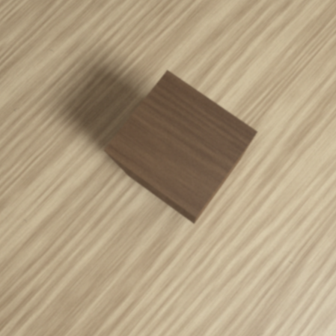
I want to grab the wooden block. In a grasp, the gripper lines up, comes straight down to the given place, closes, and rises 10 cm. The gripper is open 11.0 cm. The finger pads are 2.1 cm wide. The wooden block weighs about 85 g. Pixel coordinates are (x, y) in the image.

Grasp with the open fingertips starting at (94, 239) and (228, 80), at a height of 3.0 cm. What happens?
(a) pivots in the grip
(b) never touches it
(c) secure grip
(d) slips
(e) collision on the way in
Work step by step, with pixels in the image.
Way in: clear.
The fingers overlap it by 3.3 cm from their tips.
Width at the pads: 4.6 cm
Once gripped, the pads press on it head-on.
Weight: about 85 g
Center of mass: (182, 157), 0.8 cm horizontally from the middle of where it's gripped
The pads can hold that.
Answer: c
